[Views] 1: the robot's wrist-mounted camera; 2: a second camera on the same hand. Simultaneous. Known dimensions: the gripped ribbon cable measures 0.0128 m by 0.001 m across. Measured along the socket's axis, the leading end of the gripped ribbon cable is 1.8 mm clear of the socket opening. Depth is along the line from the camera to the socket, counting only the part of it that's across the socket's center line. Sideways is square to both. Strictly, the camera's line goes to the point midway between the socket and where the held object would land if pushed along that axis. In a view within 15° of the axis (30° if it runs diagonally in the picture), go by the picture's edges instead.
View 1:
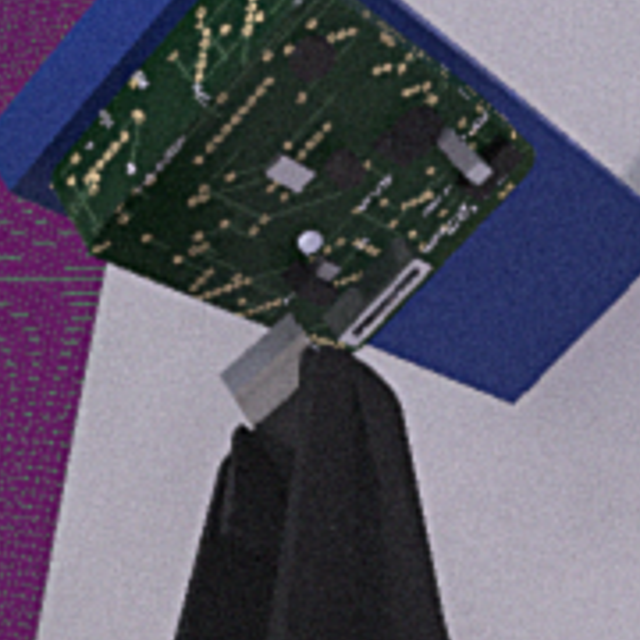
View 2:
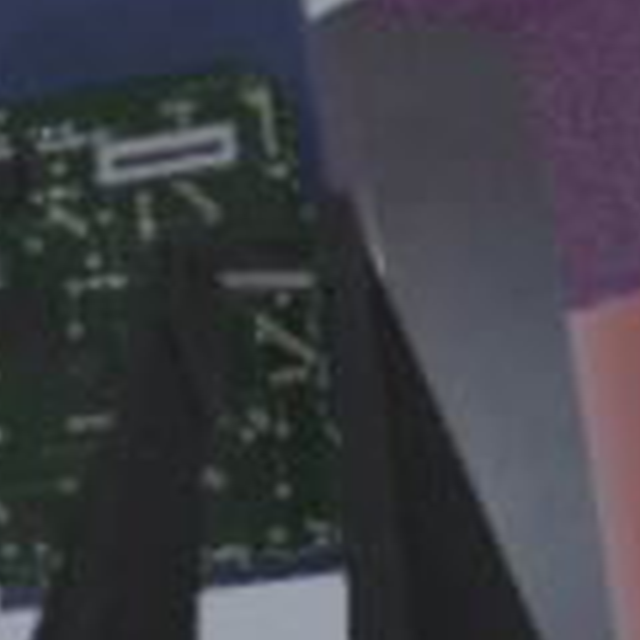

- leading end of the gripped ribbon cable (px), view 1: (255, 345)
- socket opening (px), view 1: (385, 303)
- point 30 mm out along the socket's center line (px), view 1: (501, 453)
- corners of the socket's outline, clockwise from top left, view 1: (414, 268), (420, 272), (357, 337), (351, 334)
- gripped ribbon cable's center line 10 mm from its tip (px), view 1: (290, 397)
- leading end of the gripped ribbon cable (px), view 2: (289, 284)
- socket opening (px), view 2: (166, 153)
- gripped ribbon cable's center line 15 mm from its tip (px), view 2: (267, 261)
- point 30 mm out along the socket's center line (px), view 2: (98, 83)
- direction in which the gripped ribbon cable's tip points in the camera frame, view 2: [0.19, 0.26, 0.95]
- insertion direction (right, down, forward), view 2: [0.19, 0.26, 0.95]
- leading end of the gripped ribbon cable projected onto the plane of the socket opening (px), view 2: (292, 287)
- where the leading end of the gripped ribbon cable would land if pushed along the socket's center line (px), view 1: (249, 336)
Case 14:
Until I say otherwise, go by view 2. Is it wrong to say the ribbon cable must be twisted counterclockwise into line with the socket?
No
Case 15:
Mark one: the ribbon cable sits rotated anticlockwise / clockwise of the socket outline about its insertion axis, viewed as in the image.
clockwise
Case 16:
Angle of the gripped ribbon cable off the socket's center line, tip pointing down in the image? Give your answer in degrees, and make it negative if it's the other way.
0
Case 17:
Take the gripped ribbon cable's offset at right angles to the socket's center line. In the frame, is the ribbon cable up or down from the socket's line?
It's down from the line in the frame.
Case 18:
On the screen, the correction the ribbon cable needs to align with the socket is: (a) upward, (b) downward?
(a) upward
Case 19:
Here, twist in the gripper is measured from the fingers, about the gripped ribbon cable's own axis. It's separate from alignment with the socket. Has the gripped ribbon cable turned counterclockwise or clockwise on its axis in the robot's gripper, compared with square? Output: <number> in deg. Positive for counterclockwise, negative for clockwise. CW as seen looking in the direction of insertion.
-14
